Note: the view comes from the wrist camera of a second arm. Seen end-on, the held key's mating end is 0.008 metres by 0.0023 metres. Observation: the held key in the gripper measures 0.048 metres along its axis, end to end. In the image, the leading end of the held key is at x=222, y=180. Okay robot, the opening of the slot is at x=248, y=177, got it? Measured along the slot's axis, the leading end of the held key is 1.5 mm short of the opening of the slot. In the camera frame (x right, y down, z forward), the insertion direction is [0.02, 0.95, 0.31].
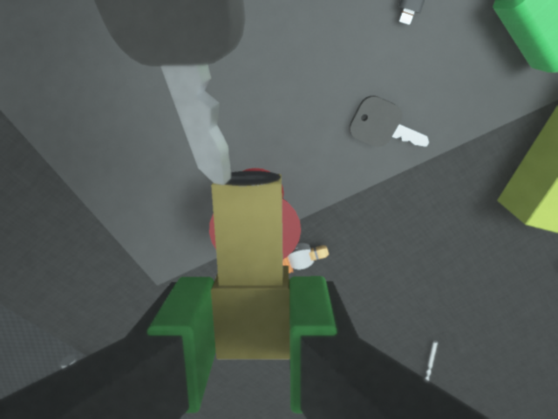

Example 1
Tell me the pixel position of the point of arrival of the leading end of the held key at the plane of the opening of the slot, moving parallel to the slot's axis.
x=222, y=188
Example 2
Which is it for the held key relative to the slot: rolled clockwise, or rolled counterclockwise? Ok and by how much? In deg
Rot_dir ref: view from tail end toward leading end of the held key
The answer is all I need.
31° clockwise
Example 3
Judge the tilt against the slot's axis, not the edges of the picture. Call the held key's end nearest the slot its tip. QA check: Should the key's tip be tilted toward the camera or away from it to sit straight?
The tip should be tilted 18° toward the camera.
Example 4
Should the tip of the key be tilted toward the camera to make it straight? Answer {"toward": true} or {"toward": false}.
{"toward": true}
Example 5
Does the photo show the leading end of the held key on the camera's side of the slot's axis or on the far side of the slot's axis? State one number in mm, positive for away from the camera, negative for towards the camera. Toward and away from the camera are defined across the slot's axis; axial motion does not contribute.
-8
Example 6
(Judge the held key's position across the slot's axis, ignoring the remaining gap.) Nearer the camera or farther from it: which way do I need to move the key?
Farther from it.
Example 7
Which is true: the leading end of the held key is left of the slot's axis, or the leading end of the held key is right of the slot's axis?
left
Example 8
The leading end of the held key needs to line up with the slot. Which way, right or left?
right
